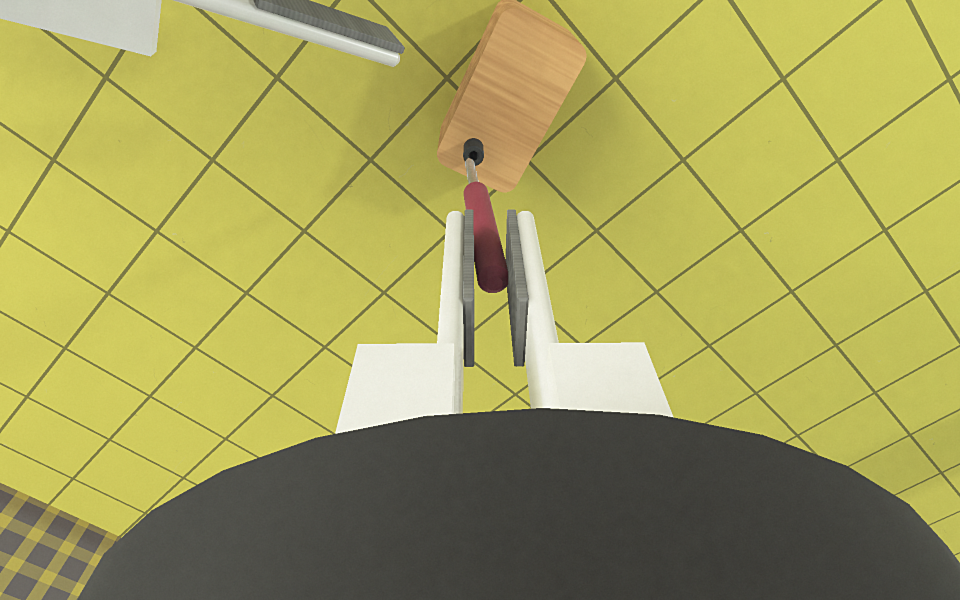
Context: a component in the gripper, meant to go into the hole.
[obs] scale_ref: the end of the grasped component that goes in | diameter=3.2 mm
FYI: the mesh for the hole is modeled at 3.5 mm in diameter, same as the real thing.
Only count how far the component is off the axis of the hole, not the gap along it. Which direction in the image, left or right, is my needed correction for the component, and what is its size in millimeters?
Right, 1.7 mm
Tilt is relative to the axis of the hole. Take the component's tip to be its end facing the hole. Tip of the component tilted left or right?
Left
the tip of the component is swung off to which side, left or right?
left
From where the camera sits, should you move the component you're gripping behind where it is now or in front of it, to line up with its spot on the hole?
Behind
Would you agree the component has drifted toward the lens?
Yes
